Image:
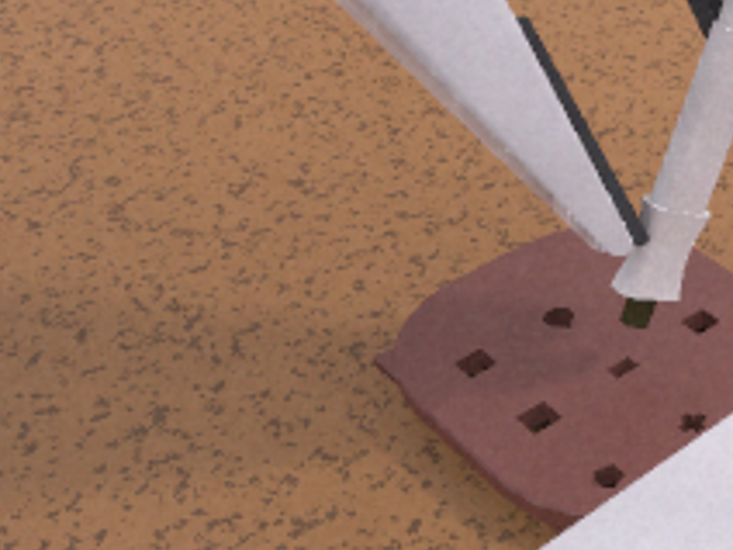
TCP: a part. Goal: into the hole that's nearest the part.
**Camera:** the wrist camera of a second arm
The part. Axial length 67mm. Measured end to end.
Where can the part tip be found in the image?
(633, 324)
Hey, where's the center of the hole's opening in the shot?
(622, 367)
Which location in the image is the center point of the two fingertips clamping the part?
(709, 197)
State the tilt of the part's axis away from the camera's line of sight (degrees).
68.6°
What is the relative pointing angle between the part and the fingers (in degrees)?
46.9°
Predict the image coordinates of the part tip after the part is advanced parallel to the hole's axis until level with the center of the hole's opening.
(639, 361)
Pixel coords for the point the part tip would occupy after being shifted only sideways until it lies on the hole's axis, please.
(616, 330)
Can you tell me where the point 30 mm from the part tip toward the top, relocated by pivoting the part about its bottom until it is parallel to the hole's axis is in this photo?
(602, 145)
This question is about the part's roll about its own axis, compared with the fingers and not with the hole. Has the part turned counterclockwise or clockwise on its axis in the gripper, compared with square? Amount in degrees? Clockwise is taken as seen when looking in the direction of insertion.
Can't tell exactly from this view: probably between 22.0° clockwise and 28.0° counterclockwise. A closer look or another angle would help.
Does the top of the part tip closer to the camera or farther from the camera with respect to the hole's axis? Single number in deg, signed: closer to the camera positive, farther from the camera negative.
-15.6
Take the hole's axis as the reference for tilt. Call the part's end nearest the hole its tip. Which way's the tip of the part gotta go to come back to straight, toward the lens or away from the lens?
Away
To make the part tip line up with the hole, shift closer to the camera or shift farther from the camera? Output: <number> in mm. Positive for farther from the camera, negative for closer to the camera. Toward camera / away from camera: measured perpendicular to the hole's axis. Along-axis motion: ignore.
-0.8
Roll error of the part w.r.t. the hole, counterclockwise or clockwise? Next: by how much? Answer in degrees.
Hard to tell from this view: somewhere between 31.0° clockwise and 19.0° counterclockwise. A closer look or another angle would help.
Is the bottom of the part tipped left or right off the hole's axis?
Left
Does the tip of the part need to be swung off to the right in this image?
Yes.
